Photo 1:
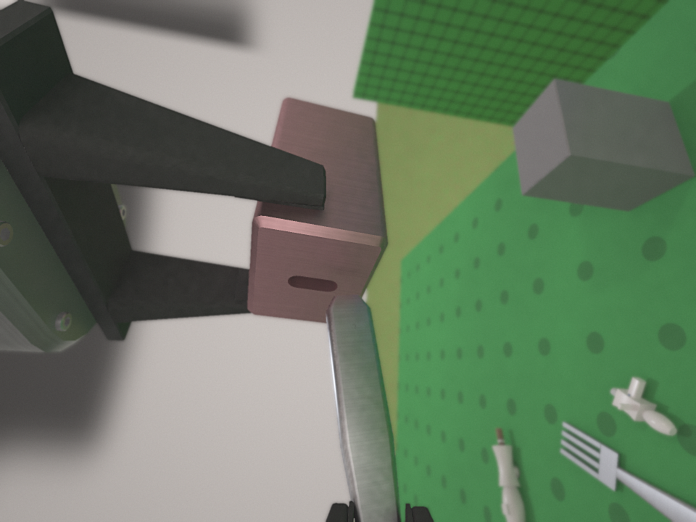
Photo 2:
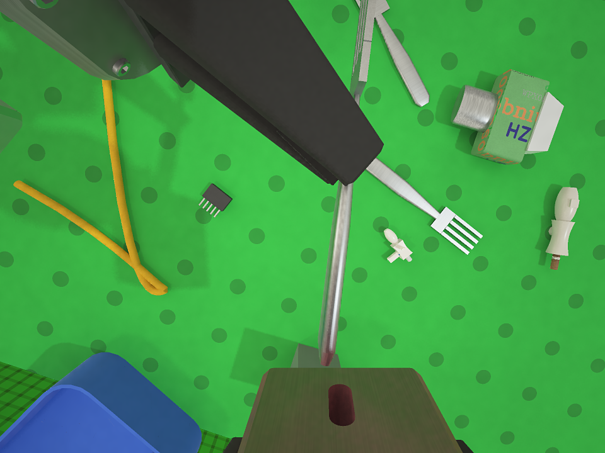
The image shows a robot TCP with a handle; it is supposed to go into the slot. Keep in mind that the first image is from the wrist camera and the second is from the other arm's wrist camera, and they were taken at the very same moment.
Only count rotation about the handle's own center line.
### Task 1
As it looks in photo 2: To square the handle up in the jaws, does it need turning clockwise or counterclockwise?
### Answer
counterclockwise
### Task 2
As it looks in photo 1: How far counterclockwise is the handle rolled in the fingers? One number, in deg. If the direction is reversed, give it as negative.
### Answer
-13
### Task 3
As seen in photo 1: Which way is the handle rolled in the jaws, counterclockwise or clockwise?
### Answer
clockwise
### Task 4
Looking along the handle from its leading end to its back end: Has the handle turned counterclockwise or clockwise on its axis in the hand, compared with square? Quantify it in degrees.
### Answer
counterclockwise, 13°
